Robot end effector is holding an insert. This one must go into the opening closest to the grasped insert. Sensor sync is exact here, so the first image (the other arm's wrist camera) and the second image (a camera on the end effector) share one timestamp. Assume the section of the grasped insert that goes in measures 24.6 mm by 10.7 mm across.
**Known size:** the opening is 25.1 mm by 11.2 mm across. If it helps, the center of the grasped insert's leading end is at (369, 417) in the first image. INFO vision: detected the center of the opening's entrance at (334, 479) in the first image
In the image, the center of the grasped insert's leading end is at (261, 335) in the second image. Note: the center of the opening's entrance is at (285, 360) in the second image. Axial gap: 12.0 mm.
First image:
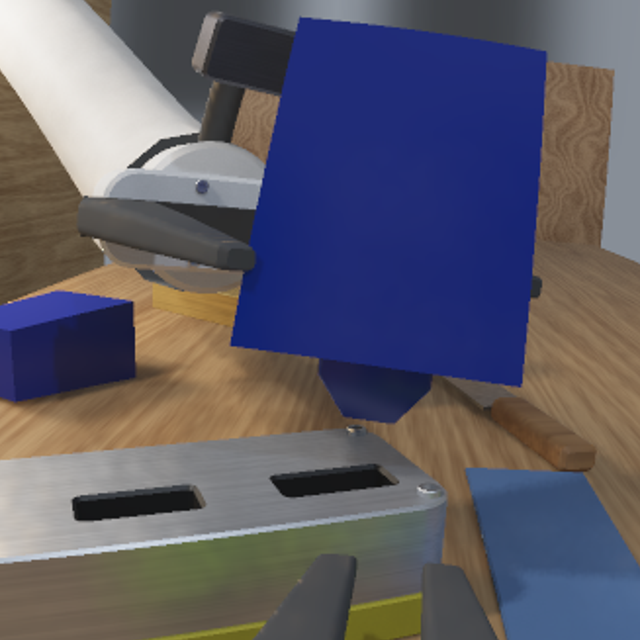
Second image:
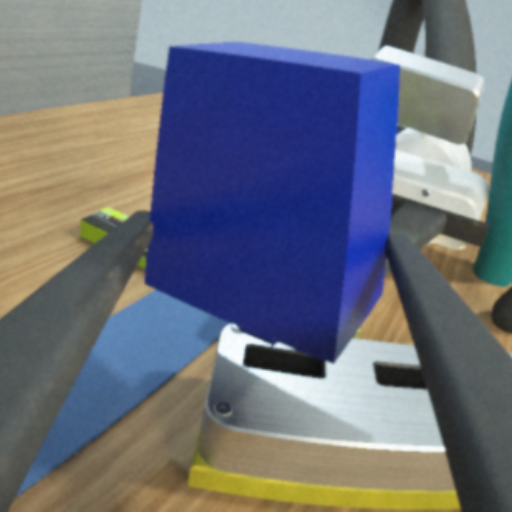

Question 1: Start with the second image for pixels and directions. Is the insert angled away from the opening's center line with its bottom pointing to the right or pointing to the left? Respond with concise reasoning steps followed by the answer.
Bottom at (261, 335)
50 mm back along its center line: (276, 178)
If it were straight, that would be at (294, 180)
The difference has a component of 18.5 px to the left
At about 3.91 px/mm, that's 18.5 / 3.91 = 4.7 mm
Its top leans asin(4.7 / 50) = 5° that way, so its bottom points to the right
So: right

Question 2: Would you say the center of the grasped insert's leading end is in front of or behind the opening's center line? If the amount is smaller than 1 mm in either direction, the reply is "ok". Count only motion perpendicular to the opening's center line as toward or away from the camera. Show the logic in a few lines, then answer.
The second image: bottom at (261, 335), opening at (285, 360)
The first image: bottom at (369, 417), opening at (334, 479)
Let g be the gap along the axis, d the offset away from the second image's camera, and s the offset to the right in the second image
s ≈ -9.0 mm
In the second image it looks 5.7 mm out along the axis: 0.77 g + 0.64 d + 0.02 s = 5.7
In the first image it looks 14.0 mm out along the axis: 0.92 g - 0.37 d - 0.11 s = 14.0
Solving: g = 12.0 mm, d = -5.3 mm
So: in front

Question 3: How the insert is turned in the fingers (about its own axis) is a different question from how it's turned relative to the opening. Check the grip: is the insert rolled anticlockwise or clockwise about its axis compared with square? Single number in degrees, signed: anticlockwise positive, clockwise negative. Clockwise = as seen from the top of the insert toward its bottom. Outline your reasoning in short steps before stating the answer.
Across its bottom, its midline runs from (244, 328) to (277, 342)
Square in the fingers, that would run from (241, 333) to (280, 337)
So it's rolled about 27° clockwise
So: -27

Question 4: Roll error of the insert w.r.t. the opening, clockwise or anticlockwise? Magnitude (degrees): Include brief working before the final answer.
Across its bottom, its midline runs from (244, 328) to (277, 342)
Matched to the opening, that would run from (241, 333) to (280, 337)
So it's rolled about 26° clockwise
So: 26 degrees clockwise

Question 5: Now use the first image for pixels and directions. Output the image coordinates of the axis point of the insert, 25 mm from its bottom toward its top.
(384, 306)

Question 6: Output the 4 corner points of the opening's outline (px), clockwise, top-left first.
(271, 476), (376, 464), (397, 483), (287, 496)

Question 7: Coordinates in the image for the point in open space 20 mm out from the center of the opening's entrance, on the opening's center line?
(337, 391)

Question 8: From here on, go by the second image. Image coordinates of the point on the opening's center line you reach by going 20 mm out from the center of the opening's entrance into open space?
(298, 311)

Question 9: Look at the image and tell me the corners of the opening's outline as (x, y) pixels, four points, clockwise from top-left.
(247, 343), (323, 355), (324, 377), (244, 365)

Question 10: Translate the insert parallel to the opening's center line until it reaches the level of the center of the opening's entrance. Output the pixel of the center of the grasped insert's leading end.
(254, 364)

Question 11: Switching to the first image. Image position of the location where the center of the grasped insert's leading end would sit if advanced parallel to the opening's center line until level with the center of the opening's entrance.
(366, 468)

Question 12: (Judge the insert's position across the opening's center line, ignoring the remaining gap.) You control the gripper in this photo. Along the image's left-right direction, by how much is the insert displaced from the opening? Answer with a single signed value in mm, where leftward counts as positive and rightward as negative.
-7.0 mm
